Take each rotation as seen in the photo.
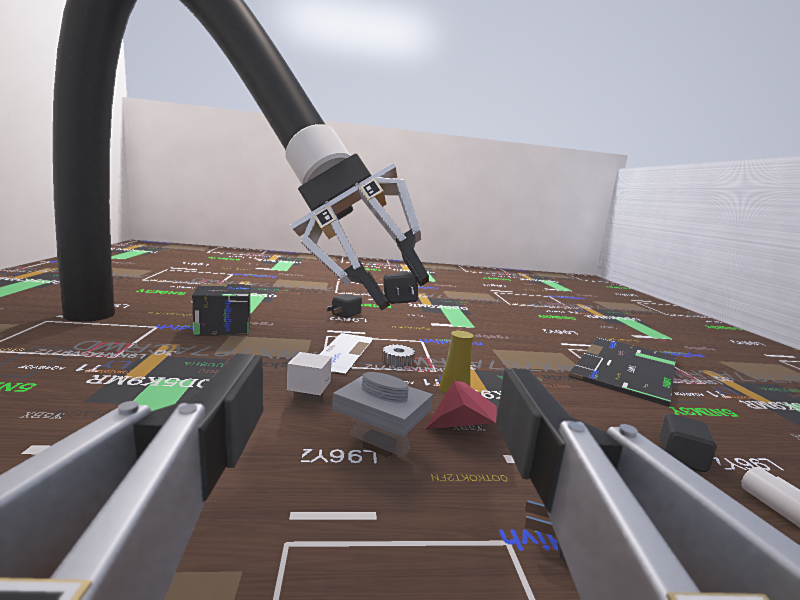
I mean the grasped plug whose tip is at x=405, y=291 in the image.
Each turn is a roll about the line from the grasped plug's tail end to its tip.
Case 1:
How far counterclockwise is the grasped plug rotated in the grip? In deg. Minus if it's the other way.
-27.8
